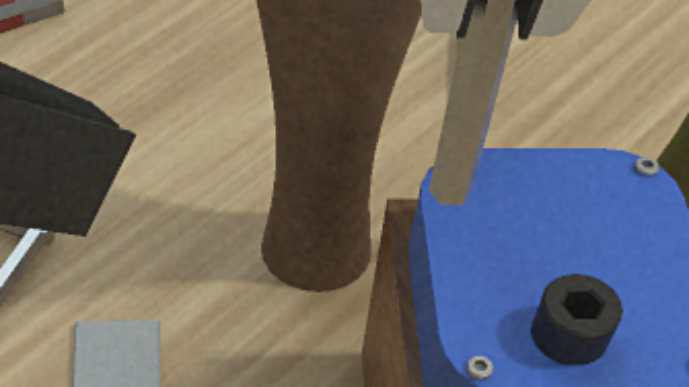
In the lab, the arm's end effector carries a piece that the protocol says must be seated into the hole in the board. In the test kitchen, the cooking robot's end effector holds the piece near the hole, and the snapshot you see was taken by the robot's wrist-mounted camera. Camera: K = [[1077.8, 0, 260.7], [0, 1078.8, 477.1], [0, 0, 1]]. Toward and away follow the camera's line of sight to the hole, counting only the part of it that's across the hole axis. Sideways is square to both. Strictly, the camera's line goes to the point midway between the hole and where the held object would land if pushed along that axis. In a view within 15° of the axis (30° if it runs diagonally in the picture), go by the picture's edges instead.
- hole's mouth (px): [583, 303]
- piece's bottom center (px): [450, 192]
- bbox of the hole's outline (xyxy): [563, 289, 602, 317]
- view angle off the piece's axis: 43°
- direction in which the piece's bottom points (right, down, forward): [-0.01, 0.46, 0.89]
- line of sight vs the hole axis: 43°

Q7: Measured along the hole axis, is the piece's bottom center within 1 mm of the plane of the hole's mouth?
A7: no
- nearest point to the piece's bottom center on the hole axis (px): [639, 170]
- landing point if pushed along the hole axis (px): [419, 323]
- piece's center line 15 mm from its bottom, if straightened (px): [472, 97]

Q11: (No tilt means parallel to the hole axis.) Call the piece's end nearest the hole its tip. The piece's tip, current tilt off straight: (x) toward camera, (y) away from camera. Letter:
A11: y

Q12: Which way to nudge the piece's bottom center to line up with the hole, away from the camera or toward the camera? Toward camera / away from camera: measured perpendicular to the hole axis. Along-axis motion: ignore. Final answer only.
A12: away

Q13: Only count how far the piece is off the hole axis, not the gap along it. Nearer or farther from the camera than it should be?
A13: nearer

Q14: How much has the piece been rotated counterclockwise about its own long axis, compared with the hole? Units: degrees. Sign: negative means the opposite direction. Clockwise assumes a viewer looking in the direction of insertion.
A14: -2
